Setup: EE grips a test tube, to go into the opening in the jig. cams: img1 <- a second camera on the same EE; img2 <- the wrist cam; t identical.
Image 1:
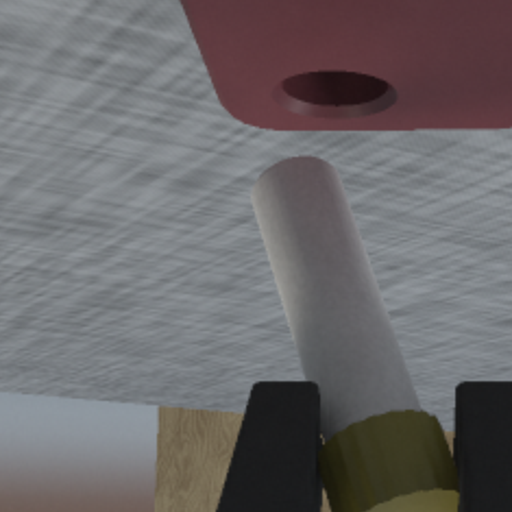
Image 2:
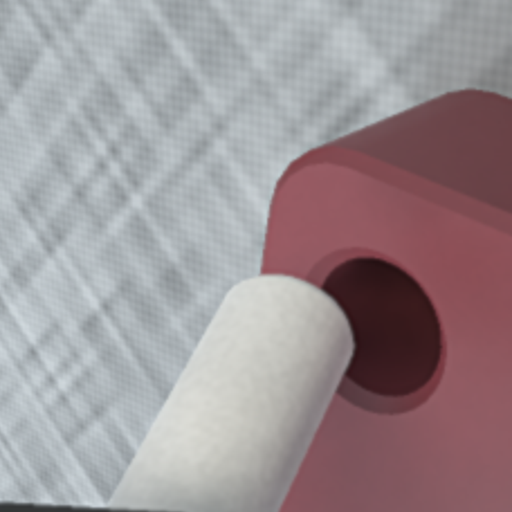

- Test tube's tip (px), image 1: [293, 183]
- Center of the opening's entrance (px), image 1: [334, 95]
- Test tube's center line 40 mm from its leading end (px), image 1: [380, 447]
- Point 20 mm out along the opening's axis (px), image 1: [333, 241]
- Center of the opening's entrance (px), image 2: [368, 332]
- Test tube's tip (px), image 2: [290, 321]
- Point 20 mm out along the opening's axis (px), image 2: [231, 413]
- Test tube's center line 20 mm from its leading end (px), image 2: [200, 496]
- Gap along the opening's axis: 12 mm
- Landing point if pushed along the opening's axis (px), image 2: [369, 279]
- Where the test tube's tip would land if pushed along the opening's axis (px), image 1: [295, 99]
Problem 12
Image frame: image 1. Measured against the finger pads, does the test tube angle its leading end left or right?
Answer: Left
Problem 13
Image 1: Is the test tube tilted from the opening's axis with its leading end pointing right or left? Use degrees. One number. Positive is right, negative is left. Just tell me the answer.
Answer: -15
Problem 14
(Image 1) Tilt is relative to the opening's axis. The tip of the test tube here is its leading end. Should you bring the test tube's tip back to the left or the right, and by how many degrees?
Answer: The right, 15°
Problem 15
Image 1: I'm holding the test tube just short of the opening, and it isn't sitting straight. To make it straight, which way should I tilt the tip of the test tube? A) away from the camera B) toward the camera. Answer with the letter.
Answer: B
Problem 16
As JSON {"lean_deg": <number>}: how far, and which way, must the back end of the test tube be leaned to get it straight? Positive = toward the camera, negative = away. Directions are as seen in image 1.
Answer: {"lean_deg": -20}
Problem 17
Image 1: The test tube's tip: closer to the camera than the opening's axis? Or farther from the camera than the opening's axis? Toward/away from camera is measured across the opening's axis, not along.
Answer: Farther
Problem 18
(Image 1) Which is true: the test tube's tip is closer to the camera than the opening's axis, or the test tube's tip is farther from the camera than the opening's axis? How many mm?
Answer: Farther, 2 mm
